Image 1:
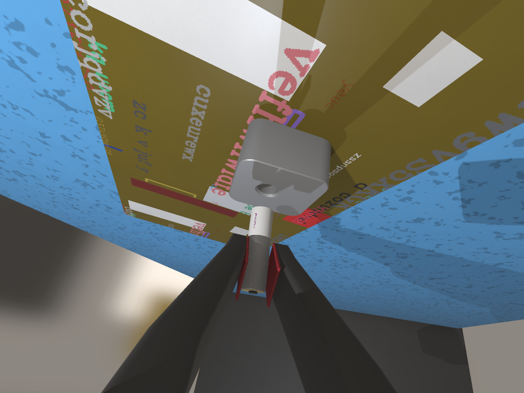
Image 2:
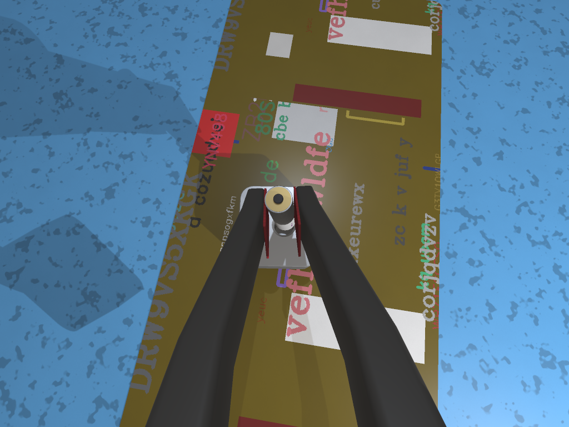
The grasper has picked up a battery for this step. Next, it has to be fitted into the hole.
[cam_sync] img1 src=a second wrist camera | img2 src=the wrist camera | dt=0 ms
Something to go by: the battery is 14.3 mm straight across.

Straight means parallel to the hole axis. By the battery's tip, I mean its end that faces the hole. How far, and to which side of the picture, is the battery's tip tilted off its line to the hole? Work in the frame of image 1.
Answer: 4° to the left
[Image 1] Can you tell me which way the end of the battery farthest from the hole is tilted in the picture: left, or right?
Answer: Right
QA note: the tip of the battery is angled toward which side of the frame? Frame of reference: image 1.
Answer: Left
